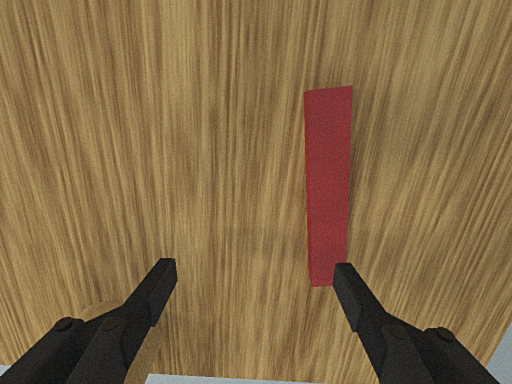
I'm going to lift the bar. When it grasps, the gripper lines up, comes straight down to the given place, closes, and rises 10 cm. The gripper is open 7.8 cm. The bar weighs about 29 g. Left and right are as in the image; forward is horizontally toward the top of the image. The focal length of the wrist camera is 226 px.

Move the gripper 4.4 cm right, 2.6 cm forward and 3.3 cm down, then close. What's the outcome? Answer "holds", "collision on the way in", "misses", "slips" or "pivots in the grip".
holds

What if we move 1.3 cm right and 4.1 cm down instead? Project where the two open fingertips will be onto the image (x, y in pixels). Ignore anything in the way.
(216, 230) and (333, 233)

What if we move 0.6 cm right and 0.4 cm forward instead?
(188, 262) and (346, 266)

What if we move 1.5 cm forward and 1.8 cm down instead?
(185, 226) and (326, 229)

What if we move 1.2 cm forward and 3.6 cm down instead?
(193, 217) and (317, 220)

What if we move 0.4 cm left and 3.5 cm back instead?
(176, 322) and (319, 326)

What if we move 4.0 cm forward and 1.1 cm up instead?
(155, 202) and (353, 207)

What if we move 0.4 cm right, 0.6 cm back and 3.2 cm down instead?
(201, 244) and (323, 247)
